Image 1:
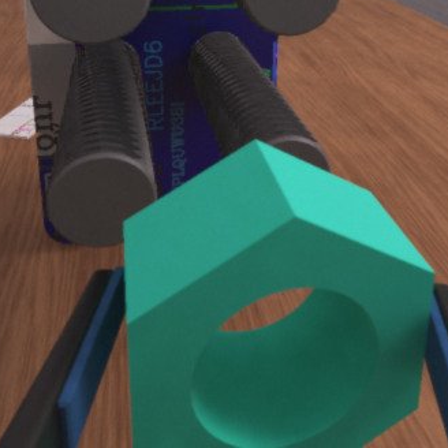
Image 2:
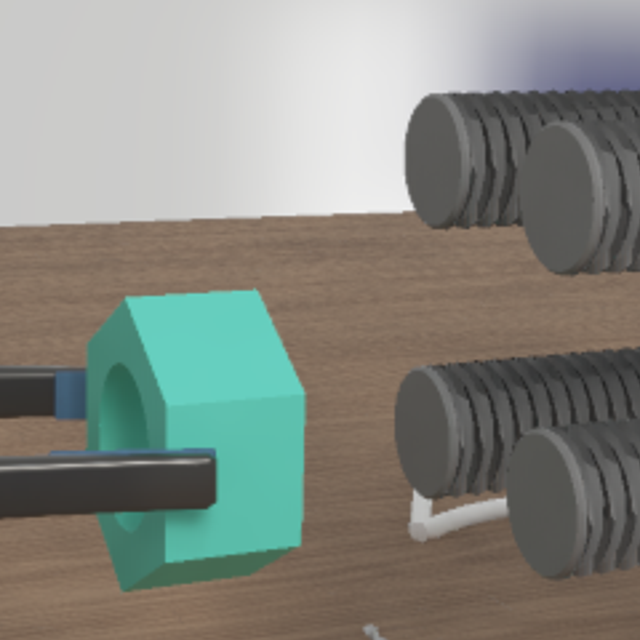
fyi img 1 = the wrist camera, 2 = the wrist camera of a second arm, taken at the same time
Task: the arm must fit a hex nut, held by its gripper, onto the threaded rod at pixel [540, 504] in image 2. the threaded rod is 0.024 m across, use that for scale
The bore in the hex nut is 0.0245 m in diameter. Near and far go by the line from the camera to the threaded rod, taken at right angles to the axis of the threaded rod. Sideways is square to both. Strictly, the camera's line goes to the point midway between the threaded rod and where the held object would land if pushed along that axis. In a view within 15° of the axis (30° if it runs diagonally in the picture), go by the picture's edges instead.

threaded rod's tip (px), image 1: (286, 182)
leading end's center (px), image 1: (251, 266)
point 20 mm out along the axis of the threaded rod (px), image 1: (313, 232)
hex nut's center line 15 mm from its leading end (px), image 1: (277, 338)
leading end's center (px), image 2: (254, 434)
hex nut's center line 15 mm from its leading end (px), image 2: (159, 443)
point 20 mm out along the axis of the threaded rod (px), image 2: (423, 519)
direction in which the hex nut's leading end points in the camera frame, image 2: [0.89, -0.04, 0.45]
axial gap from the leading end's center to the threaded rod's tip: 39.9 mm
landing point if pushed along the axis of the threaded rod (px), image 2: (488, 411)
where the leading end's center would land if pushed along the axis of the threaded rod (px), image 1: (211, 151)

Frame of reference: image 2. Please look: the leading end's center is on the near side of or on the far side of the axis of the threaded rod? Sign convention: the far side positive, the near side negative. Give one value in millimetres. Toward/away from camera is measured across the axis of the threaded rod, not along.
13.5

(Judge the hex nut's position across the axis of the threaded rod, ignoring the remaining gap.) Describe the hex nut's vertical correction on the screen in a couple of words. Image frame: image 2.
Move it down

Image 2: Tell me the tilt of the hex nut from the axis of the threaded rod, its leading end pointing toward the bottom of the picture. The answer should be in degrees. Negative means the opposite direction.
0

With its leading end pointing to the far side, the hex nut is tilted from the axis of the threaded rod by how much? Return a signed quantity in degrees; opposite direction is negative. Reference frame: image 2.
0

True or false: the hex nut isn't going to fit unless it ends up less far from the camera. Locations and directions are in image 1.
False

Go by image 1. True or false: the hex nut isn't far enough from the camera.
True

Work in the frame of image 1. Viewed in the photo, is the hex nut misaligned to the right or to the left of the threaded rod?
Left

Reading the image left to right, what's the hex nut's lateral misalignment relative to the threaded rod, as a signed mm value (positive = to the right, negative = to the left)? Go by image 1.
-12.4 mm
